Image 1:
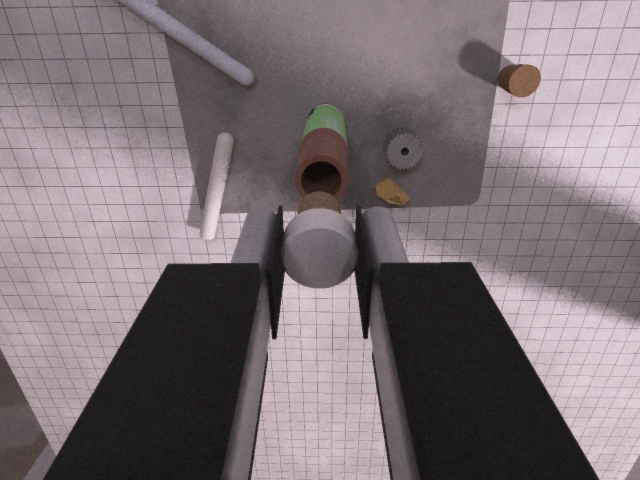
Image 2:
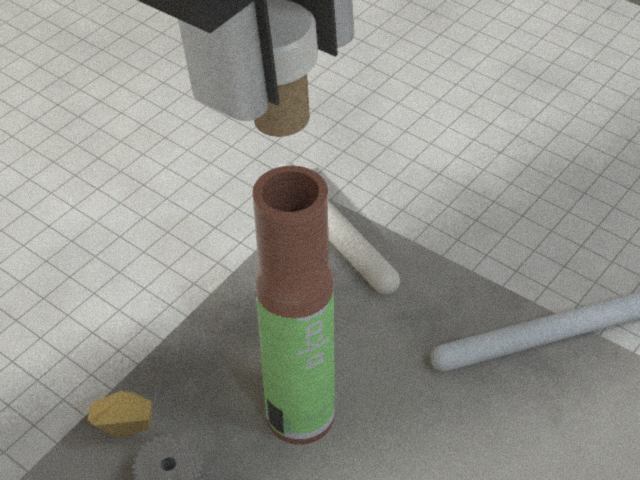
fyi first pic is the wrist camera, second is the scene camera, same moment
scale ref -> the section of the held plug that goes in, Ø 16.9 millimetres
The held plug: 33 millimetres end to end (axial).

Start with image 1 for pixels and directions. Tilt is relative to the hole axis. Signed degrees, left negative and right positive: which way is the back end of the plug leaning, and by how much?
+2.0°
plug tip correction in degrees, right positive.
2.0
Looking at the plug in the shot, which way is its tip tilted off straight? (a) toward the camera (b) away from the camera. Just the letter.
a
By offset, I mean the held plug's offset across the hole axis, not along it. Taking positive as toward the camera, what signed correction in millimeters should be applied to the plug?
+1.8 mm
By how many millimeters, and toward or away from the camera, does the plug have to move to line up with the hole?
1.8 mm toward the camera.
